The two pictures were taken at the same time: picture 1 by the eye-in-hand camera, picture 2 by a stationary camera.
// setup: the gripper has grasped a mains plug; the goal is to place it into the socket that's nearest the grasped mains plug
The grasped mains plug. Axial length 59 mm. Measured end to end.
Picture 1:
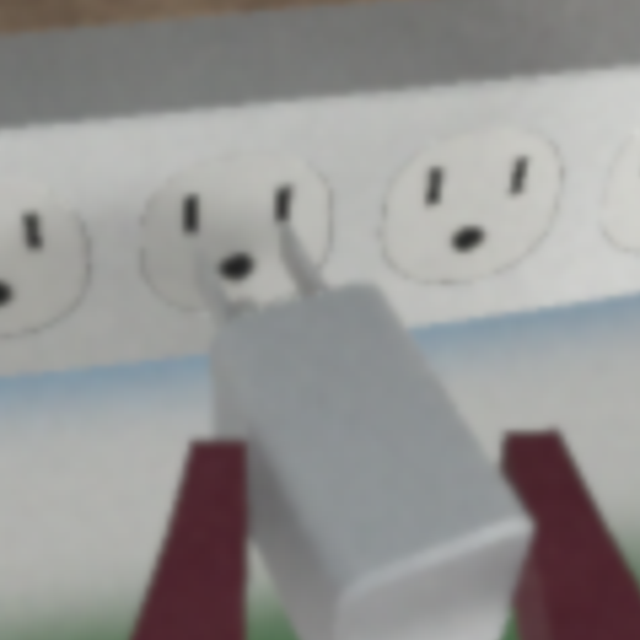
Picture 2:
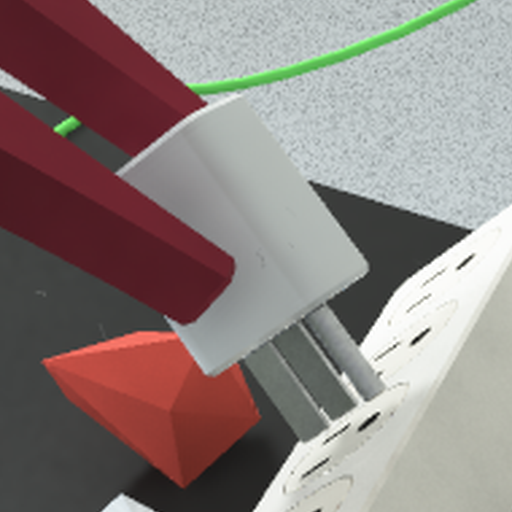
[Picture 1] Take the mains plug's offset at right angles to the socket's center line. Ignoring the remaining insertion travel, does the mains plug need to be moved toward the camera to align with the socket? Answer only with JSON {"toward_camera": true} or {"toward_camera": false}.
{"toward_camera": true}

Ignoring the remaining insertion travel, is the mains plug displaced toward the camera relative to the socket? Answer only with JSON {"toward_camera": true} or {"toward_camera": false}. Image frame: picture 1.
{"toward_camera": false}

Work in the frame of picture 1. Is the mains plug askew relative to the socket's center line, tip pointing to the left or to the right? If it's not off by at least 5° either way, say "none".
left

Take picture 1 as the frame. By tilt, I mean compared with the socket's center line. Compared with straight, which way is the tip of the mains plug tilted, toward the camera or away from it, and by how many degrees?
Toward the camera, 3.7°

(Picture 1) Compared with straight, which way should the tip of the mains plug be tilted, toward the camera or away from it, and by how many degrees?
Away from the camera, 3.7°
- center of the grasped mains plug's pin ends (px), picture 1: [241, 278]
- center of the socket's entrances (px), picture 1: [237, 237]
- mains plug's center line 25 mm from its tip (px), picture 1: [312, 409]
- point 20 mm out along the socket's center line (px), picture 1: [264, 340]
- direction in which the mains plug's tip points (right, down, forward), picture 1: [-0.37, -0.57, 0.73]
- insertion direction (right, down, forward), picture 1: [-0.19, -0.58, 0.79]
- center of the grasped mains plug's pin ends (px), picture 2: [353, 411]
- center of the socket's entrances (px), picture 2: [345, 437]
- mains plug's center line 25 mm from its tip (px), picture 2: [270, 297]
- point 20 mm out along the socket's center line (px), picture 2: [269, 355]
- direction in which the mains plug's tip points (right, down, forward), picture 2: [0.55, 0.80, -0.23]
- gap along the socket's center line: 3.1 mm
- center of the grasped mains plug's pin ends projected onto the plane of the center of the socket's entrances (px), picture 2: [364, 424]
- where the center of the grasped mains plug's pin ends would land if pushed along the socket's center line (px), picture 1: [237, 263]

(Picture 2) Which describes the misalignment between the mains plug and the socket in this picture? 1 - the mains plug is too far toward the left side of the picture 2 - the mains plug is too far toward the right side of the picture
2

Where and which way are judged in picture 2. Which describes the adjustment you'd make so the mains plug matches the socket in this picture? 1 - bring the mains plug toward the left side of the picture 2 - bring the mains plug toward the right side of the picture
1

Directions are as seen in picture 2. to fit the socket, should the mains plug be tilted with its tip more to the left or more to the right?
right
